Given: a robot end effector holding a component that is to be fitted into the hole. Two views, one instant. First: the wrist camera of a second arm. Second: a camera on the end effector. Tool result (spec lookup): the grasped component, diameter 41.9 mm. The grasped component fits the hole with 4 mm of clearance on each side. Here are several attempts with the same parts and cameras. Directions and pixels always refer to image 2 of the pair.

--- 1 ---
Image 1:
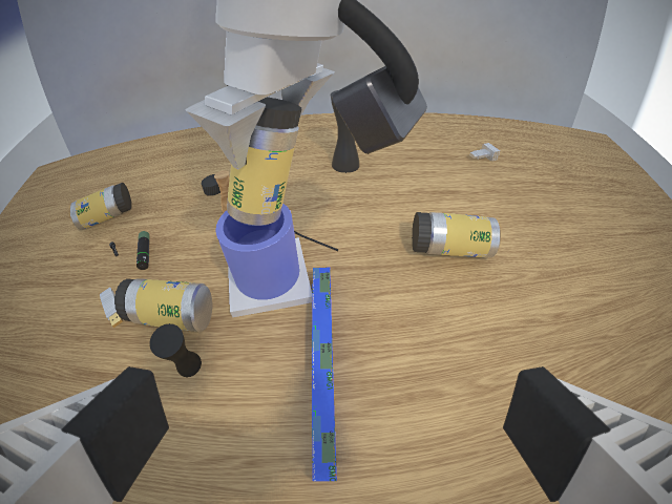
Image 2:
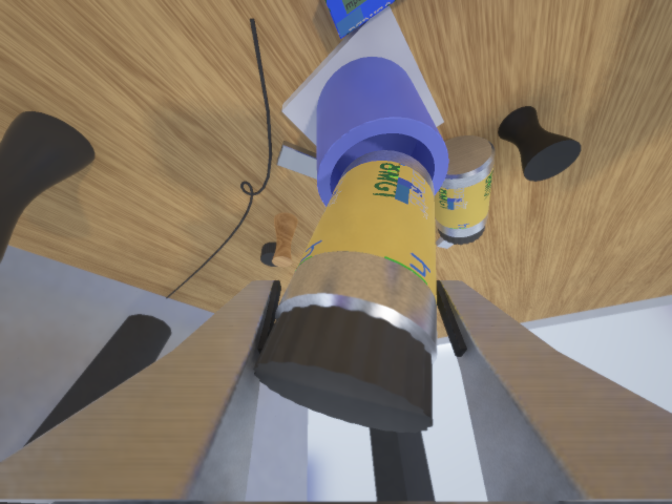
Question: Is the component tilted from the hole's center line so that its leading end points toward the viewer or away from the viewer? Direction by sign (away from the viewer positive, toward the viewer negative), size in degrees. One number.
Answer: 14
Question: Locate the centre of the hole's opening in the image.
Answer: (381,182)
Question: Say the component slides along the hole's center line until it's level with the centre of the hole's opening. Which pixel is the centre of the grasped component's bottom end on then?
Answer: (380,179)

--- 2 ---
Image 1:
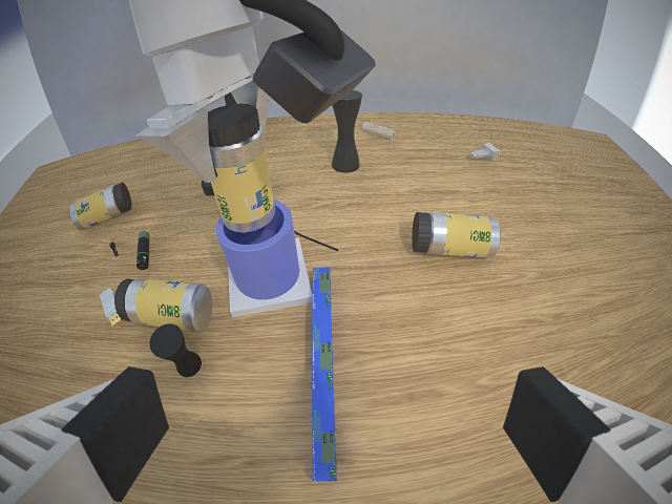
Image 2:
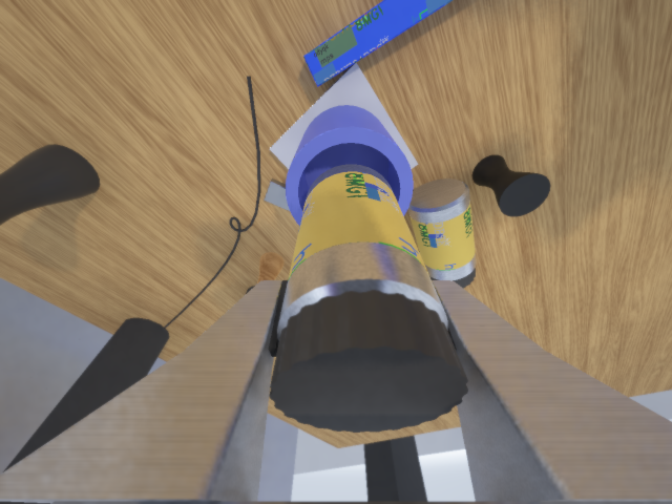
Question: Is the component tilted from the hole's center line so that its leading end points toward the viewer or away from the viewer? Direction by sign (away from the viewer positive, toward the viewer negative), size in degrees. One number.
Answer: 0
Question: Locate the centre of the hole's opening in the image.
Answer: (349,196)
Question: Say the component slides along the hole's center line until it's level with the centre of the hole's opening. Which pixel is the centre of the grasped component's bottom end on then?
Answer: (348,201)

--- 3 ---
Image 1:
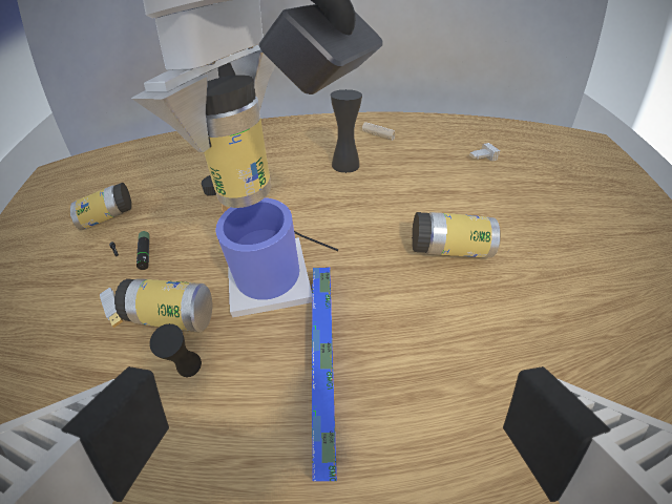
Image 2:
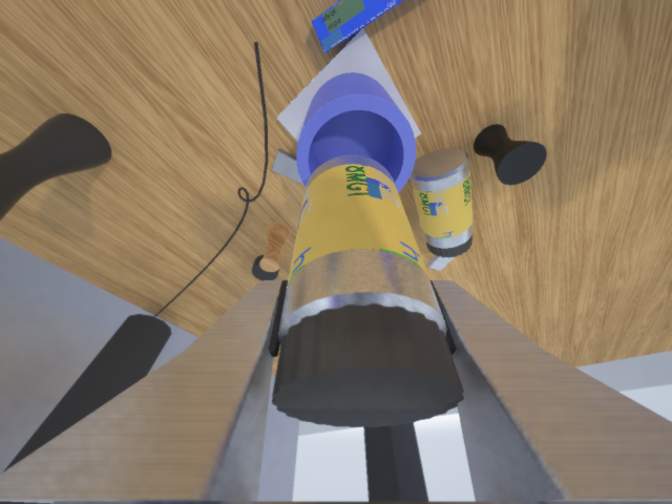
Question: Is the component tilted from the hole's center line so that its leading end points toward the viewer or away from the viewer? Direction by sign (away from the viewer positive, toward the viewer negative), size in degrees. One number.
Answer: 0
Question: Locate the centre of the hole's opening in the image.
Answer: (355,163)
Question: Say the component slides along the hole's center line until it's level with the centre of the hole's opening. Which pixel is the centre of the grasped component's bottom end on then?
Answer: (347,173)
